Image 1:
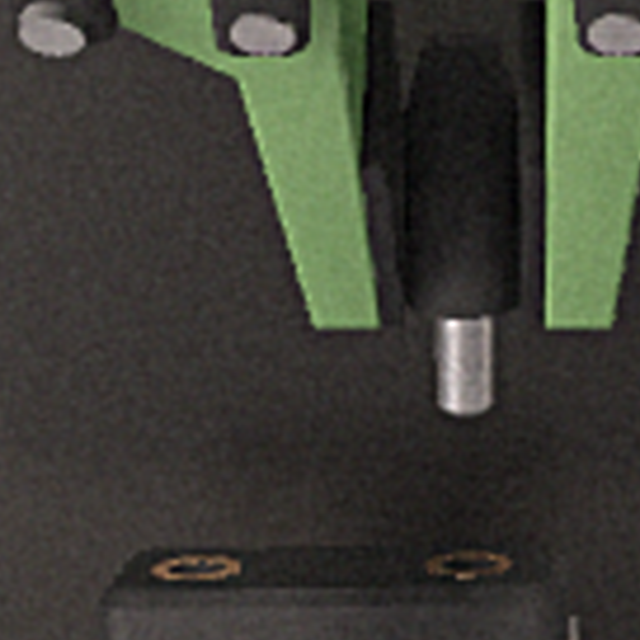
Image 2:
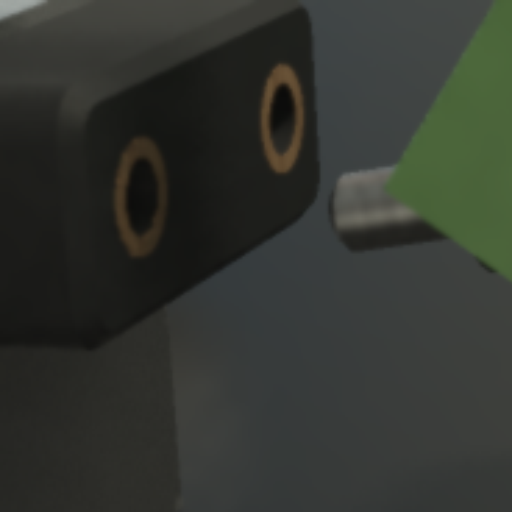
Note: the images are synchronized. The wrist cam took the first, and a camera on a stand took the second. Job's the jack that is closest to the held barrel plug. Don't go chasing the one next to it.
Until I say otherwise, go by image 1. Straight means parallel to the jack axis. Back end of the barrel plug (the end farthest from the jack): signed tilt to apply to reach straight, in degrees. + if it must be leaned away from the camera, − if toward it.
9°
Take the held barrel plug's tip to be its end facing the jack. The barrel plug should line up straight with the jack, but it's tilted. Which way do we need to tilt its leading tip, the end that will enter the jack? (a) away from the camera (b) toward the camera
b
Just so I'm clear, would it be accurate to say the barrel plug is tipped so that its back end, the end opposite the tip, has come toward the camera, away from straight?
Yes
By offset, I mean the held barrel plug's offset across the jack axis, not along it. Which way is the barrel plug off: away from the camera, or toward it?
away
